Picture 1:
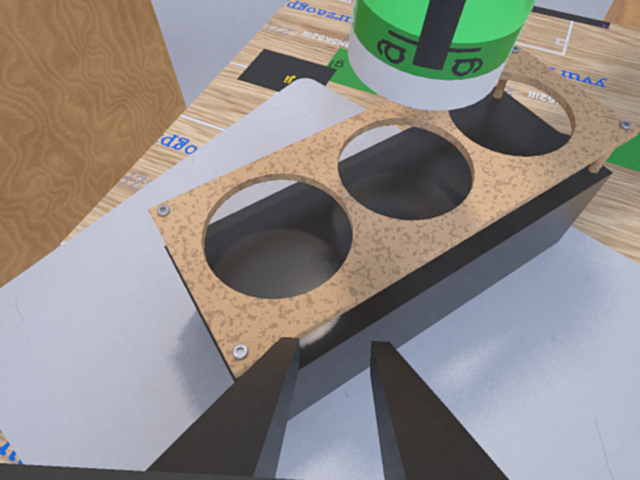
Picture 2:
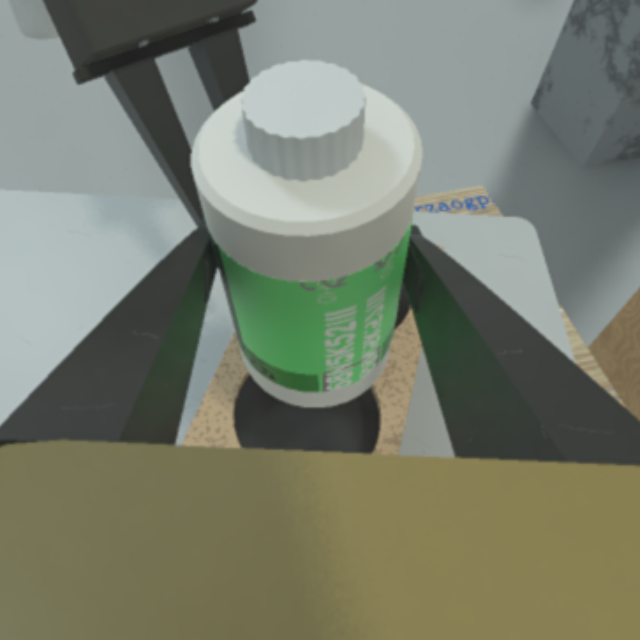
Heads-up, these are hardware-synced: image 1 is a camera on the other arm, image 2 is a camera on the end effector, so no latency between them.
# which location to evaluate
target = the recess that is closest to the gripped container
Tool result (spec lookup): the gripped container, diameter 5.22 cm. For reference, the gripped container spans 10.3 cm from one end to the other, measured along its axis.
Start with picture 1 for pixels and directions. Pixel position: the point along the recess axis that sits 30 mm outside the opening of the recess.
(416, 113)
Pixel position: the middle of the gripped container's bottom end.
(421, 61)
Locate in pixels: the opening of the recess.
(405, 165)
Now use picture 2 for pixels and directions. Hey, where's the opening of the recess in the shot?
(307, 410)
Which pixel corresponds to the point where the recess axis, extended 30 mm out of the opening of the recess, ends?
(310, 378)
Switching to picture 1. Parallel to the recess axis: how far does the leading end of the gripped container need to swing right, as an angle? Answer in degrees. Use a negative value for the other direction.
+4
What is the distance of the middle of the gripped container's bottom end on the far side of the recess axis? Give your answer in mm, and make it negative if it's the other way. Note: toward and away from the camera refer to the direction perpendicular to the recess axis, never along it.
-3
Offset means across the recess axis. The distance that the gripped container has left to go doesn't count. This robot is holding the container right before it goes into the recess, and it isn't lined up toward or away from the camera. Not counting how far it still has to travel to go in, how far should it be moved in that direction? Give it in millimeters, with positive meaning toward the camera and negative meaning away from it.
-3 mm
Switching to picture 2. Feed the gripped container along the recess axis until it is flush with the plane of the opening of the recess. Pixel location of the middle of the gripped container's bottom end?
(308, 402)
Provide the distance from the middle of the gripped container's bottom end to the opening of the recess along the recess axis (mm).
56
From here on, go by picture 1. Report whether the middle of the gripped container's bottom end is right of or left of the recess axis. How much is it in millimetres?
2 mm left
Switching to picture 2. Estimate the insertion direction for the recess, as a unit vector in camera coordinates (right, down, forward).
[-0.02, 0.65, 0.76]
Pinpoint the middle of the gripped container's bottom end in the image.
(315, 336)
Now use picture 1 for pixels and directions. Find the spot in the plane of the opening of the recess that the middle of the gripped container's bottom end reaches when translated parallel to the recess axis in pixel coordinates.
(400, 169)
